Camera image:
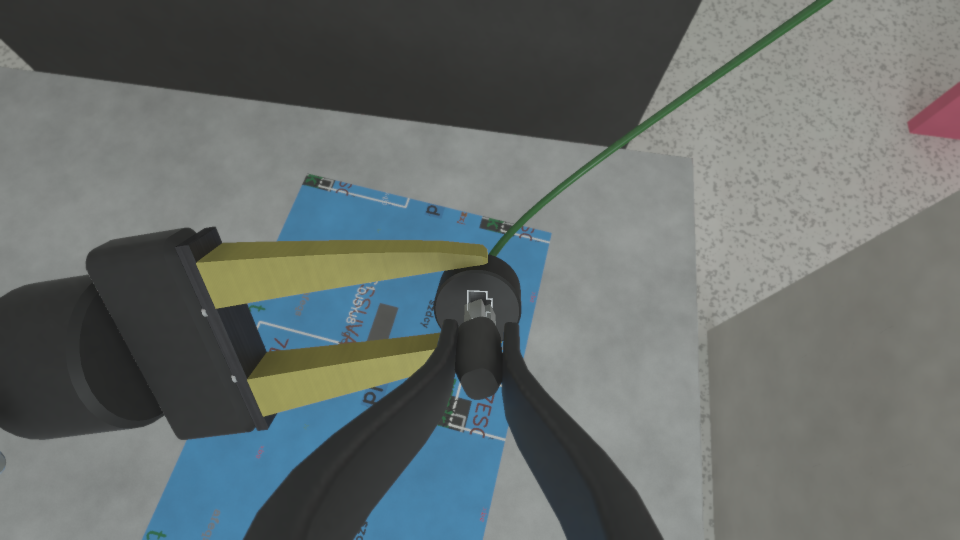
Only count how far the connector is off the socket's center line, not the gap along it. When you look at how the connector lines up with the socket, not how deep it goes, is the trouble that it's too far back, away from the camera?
No
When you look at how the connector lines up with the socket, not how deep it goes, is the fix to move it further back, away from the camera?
Yes
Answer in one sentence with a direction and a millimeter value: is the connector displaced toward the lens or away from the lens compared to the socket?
It is displaced 6 mm toward the lens.
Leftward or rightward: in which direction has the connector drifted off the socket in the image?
Rightward
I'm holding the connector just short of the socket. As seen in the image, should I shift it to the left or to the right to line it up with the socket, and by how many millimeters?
To the left, 1 mm
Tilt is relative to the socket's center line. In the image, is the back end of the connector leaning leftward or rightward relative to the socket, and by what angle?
Rightward, 3°
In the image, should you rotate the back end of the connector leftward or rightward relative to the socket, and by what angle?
Leftward, 3°
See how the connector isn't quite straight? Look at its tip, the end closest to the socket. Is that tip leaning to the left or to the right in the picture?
Left
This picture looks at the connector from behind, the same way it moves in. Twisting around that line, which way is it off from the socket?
Counterclockwise.
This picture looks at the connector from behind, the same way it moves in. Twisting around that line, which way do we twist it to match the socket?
Clockwise.
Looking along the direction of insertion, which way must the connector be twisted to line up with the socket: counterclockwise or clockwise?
clockwise
